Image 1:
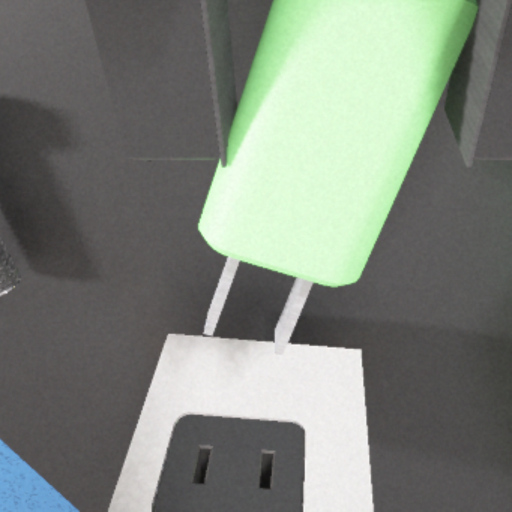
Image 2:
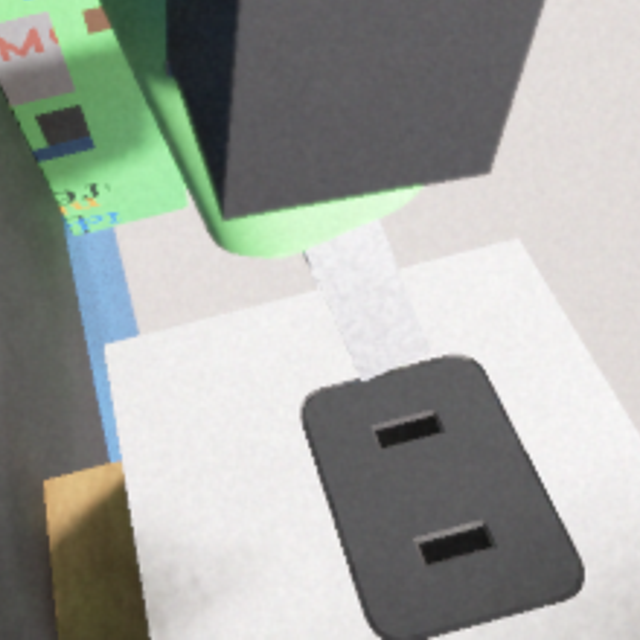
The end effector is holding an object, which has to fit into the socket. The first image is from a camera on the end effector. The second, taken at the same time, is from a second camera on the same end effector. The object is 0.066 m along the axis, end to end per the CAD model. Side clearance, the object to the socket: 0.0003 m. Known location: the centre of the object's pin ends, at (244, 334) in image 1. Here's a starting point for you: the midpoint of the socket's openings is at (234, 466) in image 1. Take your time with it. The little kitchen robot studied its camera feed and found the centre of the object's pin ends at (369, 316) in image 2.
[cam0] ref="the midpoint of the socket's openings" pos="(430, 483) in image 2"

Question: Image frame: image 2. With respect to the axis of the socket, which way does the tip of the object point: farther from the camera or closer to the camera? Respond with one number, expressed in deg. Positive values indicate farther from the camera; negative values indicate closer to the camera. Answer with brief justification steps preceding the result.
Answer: Tip at (369, 316)
10 mm back along its center line: (333, 230)
If it were straight, that would be at (364, 243)
The difference has a component of 16.8 px farther from the camera
At about 9.3 px/mm, that's 16.8 / 9.3 = 1.8 mm
Its tail end leans asin(1.8 / 10) = 10° that way, so its tip points closer to the camera
Answer: -10
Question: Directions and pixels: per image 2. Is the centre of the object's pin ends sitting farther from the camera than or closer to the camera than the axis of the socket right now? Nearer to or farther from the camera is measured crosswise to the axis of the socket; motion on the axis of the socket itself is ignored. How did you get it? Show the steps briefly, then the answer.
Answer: Image 2: tip at (369, 316), socket at (430, 483)
Image 1: tip at (244, 334), socket at (234, 466)
Let g be the gap along the axis, d the offset away from image 2's camera, and s the offset to the right in image 2
s ≈ -5.0 mm
In image 2 it looks 13.0 mm out along the axis: 0.47 g + 0.88 d + 0.04 s = 13.0
In image 1 it looks 20.4 mm out along the axis: 0.52 g - 0.36 d - 0.77 s = 20.4
Solving: g = 30.8 mm, d = -1.5 mm
Answer: Closer
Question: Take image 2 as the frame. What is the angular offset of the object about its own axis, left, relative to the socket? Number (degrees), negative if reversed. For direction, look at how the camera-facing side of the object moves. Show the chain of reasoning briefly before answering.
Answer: Across its tip, its midline runs from (337, 330) to (401, 302)
Matched to the socket, that would run from (337, 329) to (402, 303)
So it's rolled about 2° right
Answer: -2
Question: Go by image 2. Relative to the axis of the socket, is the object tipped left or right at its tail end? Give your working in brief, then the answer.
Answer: Tip at (369, 316)
10 mm back along its center line: (333, 230)
If it were straight, that would be at (364, 243)
The difference has a component of 30.8 px left
At about 11.87 px/mm, that's 30.8 / 11.87 = 2.6 mm
Its tail end leans asin(2.6 / 10) = 15° that way, so its tip points right
Answer: Left
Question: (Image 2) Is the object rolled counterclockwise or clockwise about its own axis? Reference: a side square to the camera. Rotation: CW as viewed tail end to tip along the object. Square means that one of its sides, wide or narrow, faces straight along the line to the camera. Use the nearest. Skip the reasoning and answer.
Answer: Counterclockwise
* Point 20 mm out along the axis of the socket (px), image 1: (236, 400)
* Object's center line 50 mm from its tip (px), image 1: (347, 69)
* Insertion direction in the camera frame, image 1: [-0.09, 0.87, 0.48]
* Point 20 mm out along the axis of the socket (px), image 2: (427, 375)
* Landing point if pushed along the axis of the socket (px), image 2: (382, 493)
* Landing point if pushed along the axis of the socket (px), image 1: (239, 442)
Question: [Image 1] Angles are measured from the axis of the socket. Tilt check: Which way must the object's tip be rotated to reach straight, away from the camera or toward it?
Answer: The tip must be rotated 10° away from the camera.
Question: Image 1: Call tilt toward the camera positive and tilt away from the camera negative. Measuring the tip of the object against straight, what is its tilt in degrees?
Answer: +10°
